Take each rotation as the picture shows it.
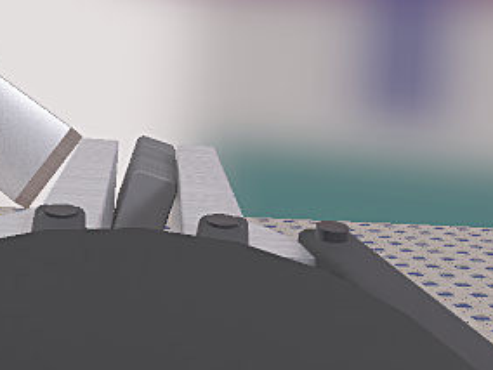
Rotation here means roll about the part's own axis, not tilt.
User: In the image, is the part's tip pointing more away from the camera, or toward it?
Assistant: Away

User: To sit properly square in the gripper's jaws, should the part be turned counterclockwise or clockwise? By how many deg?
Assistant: Counterclockwise, 14.8°
